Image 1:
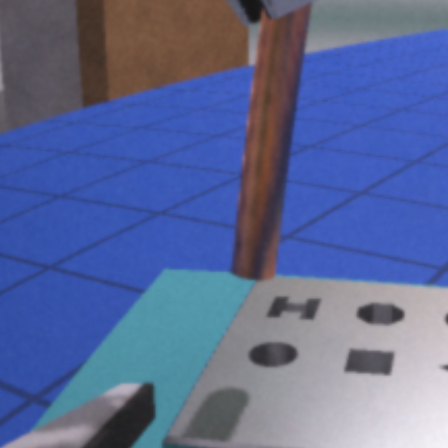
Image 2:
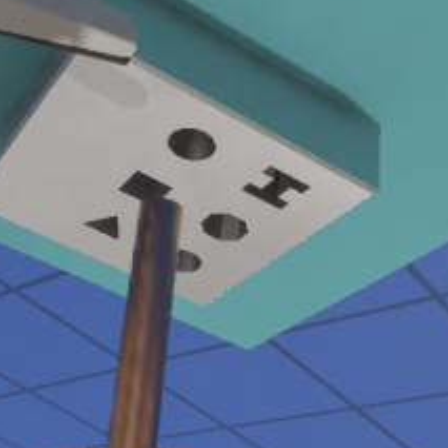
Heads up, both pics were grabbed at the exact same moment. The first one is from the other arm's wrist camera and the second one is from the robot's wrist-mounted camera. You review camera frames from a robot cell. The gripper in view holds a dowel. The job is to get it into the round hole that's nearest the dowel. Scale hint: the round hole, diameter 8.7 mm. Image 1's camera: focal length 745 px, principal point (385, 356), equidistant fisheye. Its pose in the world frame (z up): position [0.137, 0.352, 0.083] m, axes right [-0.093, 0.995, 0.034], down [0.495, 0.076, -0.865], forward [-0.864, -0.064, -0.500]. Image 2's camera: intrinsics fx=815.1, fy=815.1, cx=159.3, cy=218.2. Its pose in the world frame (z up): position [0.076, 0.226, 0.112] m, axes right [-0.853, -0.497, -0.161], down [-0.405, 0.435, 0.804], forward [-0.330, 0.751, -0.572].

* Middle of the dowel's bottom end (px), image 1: (253, 273)
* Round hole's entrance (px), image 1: (273, 354)
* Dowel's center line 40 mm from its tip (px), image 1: (285, 15)
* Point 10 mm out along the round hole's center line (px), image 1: (270, 301)
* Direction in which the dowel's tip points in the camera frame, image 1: [-0.16, 0.91, 0.39]
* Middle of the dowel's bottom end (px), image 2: (161, 207)
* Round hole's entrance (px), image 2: (191, 144)
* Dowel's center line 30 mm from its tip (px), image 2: (138, 392)
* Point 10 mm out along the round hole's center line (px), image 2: (183, 189)
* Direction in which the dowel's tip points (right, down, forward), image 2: [0.11, -0.89, 0.44]
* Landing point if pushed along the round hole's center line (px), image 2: (176, 129)
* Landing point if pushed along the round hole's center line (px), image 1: (258, 365)

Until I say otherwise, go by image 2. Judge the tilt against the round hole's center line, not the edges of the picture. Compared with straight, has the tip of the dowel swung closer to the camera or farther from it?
closer

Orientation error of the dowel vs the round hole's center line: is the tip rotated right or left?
Left

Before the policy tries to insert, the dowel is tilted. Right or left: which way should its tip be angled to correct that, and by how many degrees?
Right, 4 degrees

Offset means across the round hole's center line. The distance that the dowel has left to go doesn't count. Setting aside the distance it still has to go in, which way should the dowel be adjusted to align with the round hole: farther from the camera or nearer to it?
Farther

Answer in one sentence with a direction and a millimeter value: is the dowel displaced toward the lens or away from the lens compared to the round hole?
It is displaced 3.2 mm toward the lens.

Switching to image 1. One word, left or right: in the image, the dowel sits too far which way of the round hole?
left

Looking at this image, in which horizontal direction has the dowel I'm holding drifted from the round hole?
To the left.
